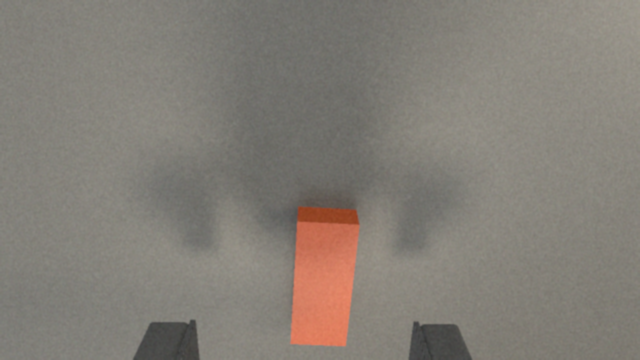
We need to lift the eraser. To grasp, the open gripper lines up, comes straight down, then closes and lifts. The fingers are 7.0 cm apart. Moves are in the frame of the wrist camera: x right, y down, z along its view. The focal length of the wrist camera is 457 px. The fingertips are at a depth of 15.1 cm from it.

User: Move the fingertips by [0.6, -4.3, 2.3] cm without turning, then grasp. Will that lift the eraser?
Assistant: Yes.

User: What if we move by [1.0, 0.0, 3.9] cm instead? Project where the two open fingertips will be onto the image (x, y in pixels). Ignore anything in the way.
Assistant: [248, 306] and [417, 308]

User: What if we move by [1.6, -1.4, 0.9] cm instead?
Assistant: [252, 289] and [451, 291]

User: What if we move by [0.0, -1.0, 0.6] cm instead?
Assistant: [203, 302] and [406, 304]

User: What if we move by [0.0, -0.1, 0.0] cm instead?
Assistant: [197, 338] and [409, 339]

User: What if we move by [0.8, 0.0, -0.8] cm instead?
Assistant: [215, 349] and [440, 350]
